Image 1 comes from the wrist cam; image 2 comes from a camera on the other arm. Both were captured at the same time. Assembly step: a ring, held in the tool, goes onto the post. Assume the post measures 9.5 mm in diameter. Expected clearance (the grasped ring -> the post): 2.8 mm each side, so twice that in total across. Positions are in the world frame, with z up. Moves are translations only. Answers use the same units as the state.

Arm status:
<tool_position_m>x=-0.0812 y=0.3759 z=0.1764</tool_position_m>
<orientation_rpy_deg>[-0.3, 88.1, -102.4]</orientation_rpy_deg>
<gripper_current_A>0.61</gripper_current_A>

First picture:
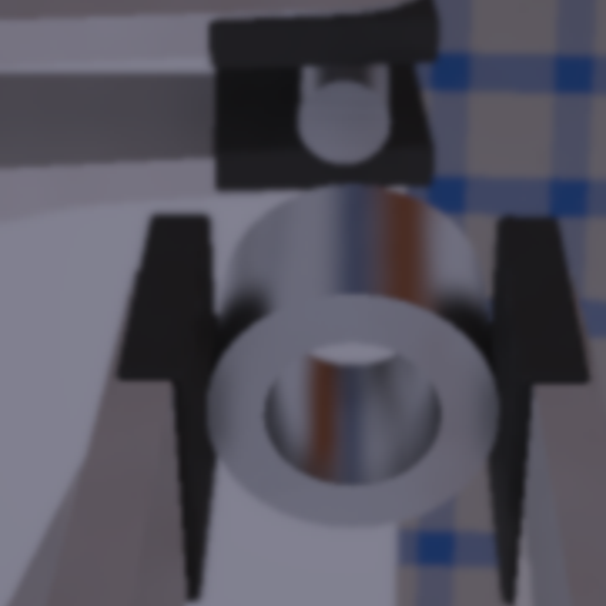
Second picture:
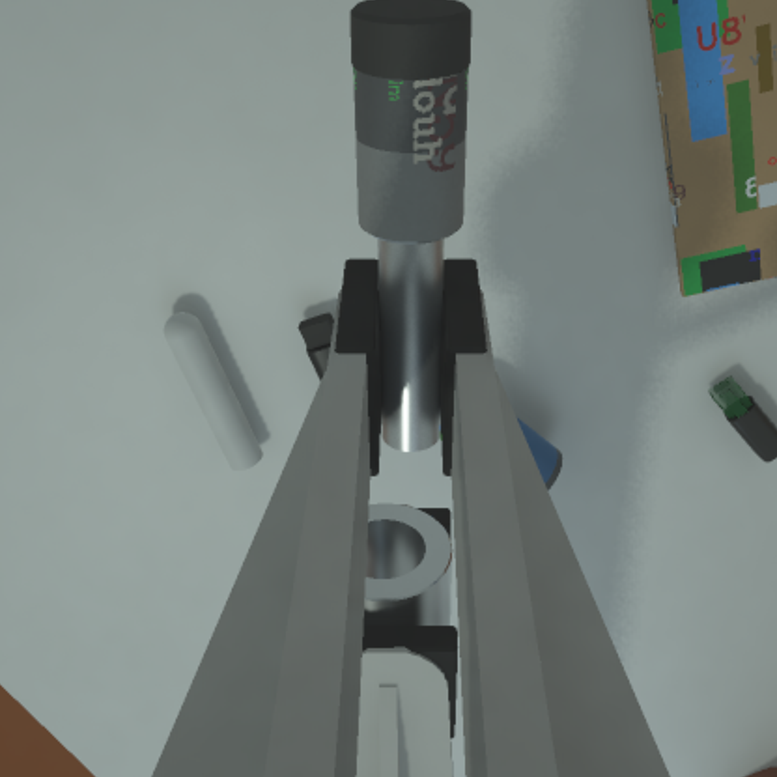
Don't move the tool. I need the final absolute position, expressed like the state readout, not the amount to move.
x=-0.0812 y=0.3759 z=0.1764
